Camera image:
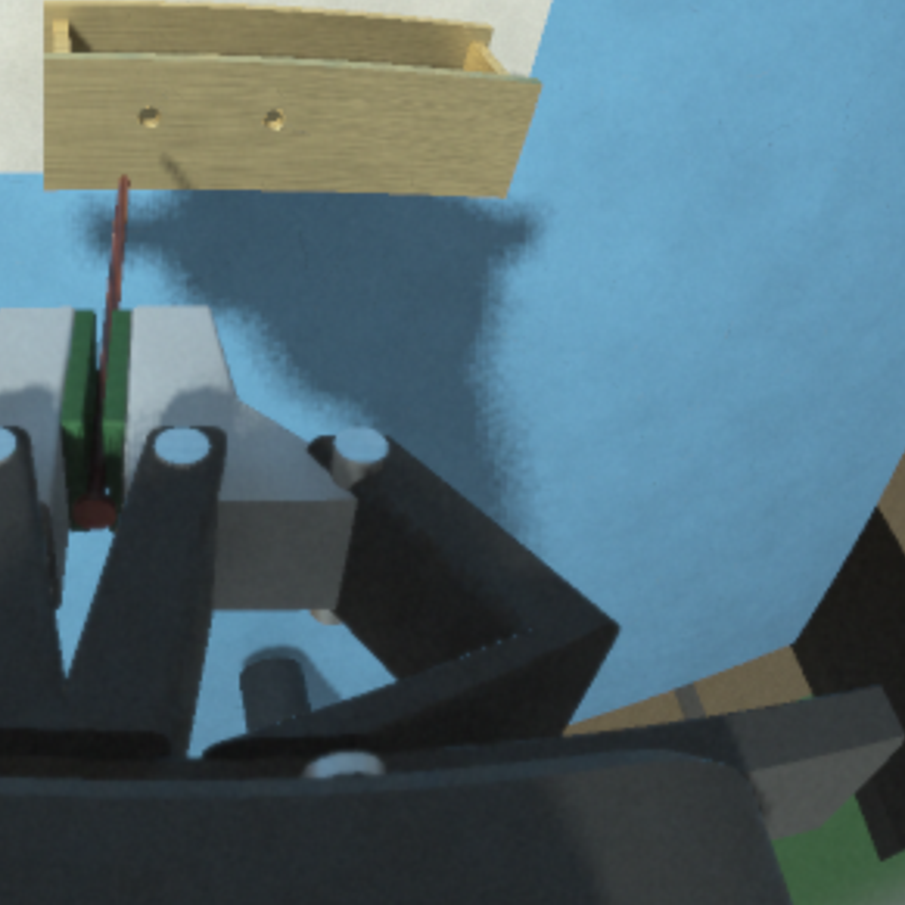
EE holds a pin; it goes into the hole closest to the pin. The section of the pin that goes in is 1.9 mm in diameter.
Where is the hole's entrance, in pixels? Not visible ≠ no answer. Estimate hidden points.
[149, 117]
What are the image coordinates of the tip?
[125, 174]
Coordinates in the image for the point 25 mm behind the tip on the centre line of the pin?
[117, 249]
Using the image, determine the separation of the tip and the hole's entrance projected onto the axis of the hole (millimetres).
25.5
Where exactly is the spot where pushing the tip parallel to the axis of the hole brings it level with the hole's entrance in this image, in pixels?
[115, 99]
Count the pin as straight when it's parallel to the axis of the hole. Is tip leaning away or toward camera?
away
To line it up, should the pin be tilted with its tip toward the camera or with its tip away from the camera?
Tilt it 9° with its tip toward the camera.
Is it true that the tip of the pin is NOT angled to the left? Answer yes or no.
yes
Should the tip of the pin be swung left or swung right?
It should be swung left.
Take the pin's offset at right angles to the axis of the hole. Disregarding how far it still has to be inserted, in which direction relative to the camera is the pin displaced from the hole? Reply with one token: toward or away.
toward
